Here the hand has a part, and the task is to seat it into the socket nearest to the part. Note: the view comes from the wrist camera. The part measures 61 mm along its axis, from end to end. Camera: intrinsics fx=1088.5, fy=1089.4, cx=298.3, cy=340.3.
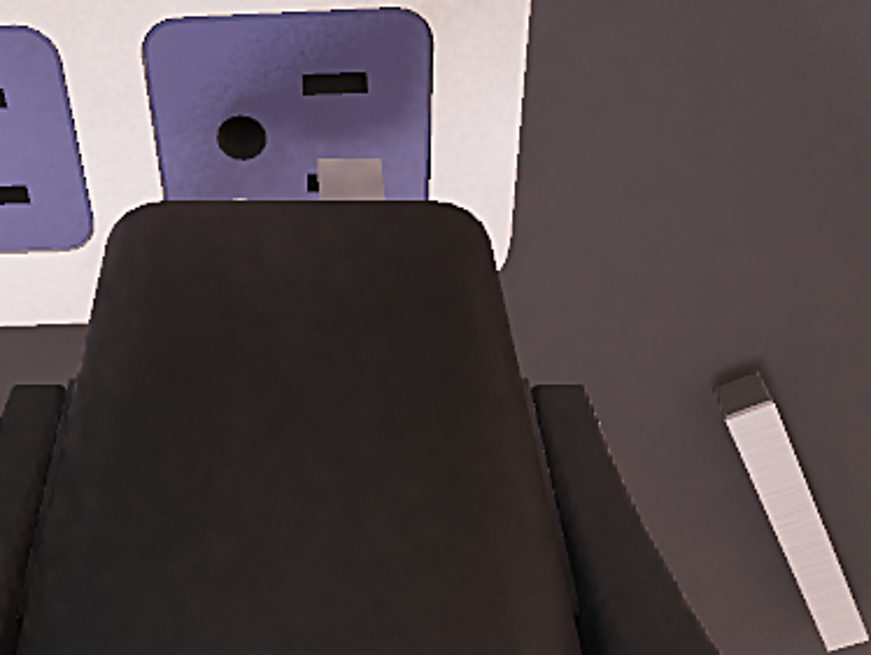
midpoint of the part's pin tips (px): [298, 214]
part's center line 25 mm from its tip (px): [298, 378]
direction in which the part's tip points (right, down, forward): [0.00, -0.67, 0.74]
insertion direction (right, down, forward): [0.01, -0.63, 0.77]
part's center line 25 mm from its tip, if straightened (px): [296, 369]
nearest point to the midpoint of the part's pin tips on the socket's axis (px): [290, 208]
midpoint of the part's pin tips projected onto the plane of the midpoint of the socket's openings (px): [299, 141]

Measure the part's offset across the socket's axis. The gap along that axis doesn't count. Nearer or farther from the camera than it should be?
farther

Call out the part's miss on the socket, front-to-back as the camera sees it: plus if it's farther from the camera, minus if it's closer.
+0.7 mm

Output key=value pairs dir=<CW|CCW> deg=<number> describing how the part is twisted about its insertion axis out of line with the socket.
dir=CW deg=3

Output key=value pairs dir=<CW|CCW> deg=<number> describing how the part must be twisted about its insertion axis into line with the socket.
dir=CCW deg=3

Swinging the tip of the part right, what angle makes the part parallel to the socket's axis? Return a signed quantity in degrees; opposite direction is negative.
+1

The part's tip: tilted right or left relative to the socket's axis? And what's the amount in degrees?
1° left
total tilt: 3°
